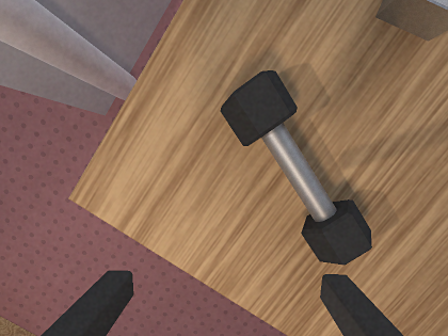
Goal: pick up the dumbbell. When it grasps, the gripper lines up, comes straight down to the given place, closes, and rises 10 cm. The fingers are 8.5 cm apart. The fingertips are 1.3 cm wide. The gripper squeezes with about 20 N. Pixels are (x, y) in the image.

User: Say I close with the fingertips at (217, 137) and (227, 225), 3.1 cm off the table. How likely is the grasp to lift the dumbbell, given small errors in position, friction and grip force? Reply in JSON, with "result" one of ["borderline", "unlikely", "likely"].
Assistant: {"result": "unlikely"}
